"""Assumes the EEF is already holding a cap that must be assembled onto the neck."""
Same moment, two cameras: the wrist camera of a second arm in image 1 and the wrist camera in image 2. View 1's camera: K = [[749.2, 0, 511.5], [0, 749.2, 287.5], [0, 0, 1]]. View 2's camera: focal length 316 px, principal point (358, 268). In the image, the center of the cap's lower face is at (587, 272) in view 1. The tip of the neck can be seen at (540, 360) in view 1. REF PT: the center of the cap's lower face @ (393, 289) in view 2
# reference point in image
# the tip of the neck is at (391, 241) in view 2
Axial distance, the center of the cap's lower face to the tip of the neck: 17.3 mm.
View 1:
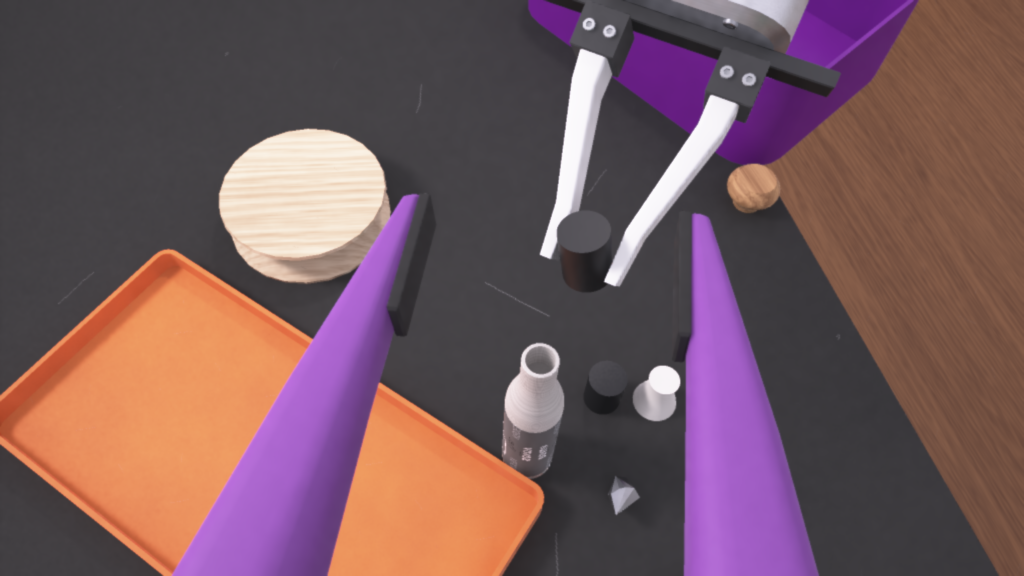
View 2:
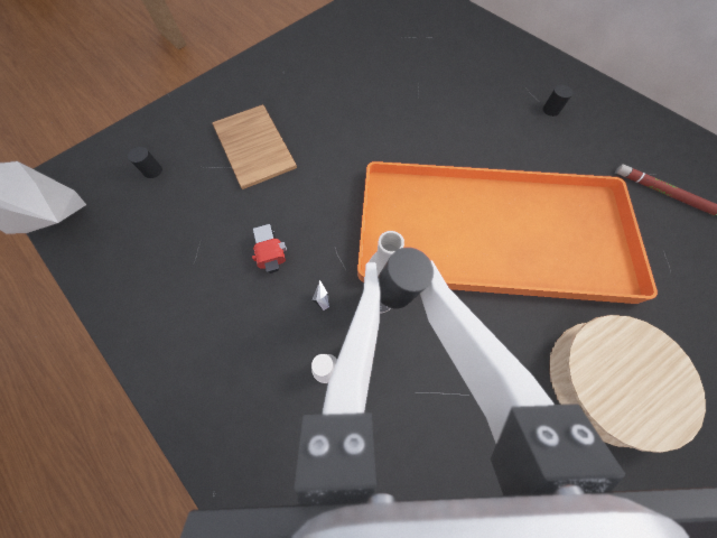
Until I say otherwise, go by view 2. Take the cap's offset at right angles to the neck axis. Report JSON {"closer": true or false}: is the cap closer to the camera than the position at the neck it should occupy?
{"closer": true}
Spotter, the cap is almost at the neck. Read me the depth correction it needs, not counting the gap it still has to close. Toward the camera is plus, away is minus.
-34 mm
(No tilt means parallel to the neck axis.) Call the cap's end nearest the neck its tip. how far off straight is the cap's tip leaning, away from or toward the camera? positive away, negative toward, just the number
-3.8°
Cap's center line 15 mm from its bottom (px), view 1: (585, 248)
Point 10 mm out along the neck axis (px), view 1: (542, 348)
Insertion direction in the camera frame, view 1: [-0.03, 0.52, 0.85]
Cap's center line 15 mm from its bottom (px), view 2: (403, 277)
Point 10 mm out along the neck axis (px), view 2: (392, 233)
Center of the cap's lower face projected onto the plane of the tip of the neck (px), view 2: (390, 299)
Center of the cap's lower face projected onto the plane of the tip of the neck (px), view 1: (582, 294)
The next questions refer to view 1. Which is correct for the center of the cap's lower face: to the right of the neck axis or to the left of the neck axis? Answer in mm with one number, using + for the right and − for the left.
12
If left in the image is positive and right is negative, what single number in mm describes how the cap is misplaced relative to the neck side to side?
-12 mm
